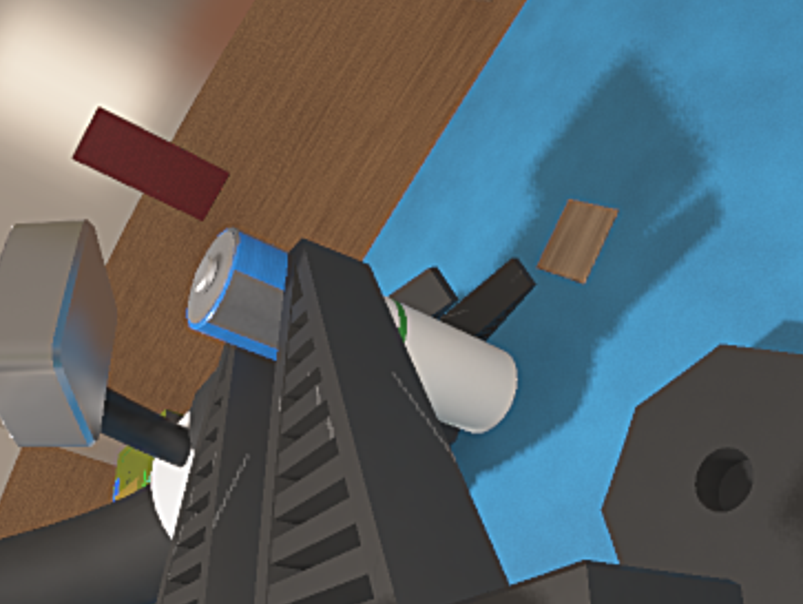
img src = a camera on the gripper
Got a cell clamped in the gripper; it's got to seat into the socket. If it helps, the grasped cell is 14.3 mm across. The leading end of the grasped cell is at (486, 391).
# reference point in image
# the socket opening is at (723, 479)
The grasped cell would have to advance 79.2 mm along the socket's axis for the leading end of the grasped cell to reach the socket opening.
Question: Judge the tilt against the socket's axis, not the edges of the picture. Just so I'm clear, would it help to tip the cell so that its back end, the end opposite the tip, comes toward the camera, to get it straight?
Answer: Yes
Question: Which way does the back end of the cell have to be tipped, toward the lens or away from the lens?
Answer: Toward the lens
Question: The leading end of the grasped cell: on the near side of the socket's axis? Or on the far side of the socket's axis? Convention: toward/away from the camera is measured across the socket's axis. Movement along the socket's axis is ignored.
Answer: far side
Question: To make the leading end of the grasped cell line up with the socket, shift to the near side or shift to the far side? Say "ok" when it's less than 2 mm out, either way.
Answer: near side
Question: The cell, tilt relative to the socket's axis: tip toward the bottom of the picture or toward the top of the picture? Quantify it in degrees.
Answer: up, 1 degree
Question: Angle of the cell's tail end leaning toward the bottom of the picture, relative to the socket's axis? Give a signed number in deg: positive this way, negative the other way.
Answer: 1
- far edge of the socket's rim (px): (698, 468)
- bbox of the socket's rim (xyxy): [695, 447, 753, 512]
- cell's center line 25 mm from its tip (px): (364, 340)
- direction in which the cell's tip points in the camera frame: [0.79, 0.34, 0.51]
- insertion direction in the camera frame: [0.76, 0.35, 0.54]
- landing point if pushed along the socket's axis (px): (703, 488)
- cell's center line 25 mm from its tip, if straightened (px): (369, 338)
